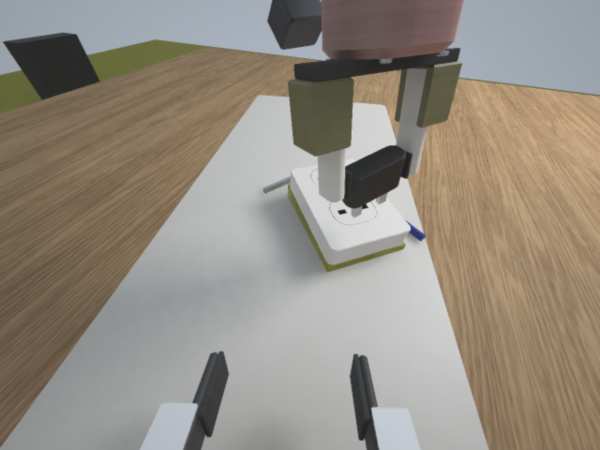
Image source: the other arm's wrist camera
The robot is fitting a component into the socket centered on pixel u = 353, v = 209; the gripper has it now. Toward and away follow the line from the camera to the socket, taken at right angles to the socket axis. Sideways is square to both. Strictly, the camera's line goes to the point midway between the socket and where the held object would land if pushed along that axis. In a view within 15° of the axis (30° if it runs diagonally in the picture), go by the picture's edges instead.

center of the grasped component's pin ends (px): (368, 208)
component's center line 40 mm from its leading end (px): (374, 165)
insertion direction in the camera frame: [-0.07, 0.64, 0.77]
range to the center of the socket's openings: 22.7 cm
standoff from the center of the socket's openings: 29 mm
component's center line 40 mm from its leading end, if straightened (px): (385, 162)
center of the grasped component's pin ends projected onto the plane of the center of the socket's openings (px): (359, 233)
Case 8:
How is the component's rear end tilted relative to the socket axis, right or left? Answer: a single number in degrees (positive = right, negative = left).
-9
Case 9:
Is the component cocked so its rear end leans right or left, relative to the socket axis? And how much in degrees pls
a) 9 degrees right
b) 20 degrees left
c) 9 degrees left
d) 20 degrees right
c
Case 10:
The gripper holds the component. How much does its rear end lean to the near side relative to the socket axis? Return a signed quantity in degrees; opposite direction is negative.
7
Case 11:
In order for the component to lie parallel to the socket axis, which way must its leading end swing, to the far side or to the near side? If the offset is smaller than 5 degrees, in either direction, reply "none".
near side
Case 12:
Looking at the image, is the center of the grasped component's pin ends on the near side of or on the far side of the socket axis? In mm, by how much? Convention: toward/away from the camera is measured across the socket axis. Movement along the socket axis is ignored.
near side, 25 mm
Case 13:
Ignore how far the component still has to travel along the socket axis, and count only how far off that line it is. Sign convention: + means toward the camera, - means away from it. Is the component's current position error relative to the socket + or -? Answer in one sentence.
The error is +.
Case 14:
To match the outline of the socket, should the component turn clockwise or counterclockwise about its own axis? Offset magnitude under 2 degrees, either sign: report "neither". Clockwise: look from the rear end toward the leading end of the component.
clockwise
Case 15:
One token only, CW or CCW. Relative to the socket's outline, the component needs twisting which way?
CW
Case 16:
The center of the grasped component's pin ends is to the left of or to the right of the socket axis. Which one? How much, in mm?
right, 11 mm
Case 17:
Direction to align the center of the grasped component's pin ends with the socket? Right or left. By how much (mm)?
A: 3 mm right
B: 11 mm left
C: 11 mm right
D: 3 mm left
B
